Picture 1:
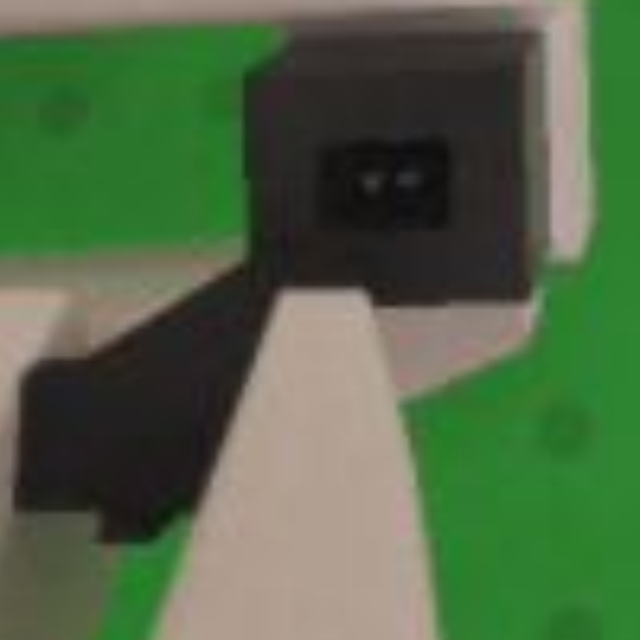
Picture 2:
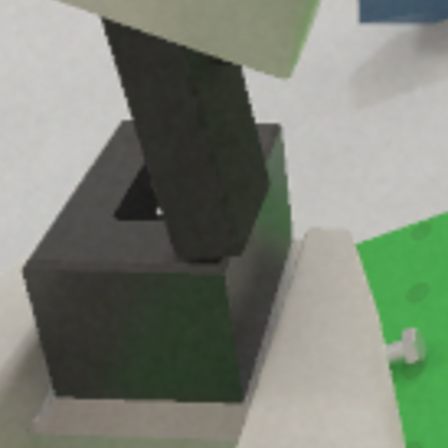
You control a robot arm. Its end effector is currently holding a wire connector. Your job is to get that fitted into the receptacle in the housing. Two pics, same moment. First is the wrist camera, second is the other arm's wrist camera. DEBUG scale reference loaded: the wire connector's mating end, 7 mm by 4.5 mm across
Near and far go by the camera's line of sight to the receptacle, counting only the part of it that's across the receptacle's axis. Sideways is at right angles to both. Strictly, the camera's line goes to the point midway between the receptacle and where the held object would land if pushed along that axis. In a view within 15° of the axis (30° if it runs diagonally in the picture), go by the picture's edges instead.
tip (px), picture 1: [311, 297]

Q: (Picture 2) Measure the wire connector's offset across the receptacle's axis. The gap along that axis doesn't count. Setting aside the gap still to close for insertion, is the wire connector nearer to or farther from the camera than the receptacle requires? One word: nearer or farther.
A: nearer
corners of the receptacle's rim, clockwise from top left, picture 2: [151, 150], [215, 151], [181, 221], [110, 219]
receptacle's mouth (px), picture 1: [384, 186]
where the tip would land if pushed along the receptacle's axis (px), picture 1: [313, 294]
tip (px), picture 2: [225, 221]
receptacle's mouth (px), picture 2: [165, 184]
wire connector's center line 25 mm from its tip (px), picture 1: [151, 423]
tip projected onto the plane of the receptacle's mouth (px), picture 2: [226, 225]
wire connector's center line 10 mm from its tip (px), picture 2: [191, 96]

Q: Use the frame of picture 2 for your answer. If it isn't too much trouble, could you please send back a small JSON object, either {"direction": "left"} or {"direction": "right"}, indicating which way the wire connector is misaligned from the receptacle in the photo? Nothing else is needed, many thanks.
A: {"direction": "right"}

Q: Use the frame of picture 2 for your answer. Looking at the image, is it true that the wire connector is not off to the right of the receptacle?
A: No
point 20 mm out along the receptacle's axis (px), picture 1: [289, 299]

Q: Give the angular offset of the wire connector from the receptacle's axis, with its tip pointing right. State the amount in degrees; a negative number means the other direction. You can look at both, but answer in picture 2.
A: 6

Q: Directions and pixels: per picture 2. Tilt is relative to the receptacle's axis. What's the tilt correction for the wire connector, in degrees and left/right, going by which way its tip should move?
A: 6° left

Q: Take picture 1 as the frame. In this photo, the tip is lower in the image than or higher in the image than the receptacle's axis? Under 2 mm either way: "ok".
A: lower

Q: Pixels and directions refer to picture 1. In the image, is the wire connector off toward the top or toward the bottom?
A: Bottom
